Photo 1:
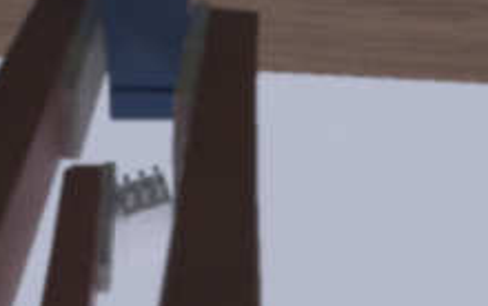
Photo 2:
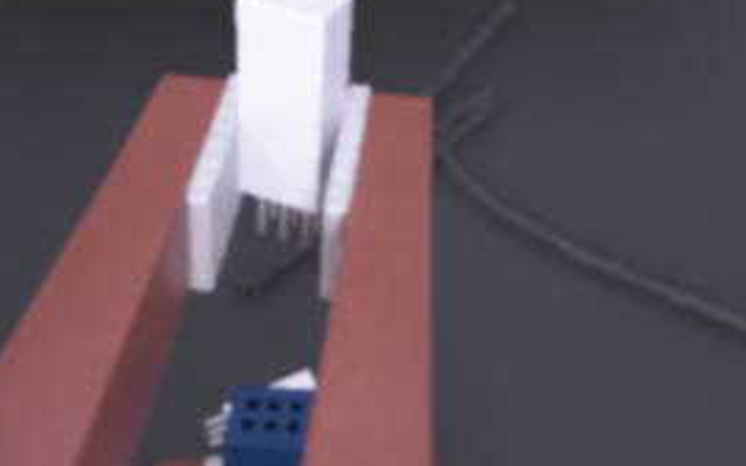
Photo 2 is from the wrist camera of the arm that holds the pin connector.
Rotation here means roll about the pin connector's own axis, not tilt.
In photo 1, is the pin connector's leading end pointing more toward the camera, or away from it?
toward

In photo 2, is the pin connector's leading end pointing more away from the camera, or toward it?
away

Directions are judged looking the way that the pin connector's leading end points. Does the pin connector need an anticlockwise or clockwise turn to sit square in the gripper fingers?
anticlockwise

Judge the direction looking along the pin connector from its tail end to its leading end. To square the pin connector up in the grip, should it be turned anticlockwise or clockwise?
anticlockwise
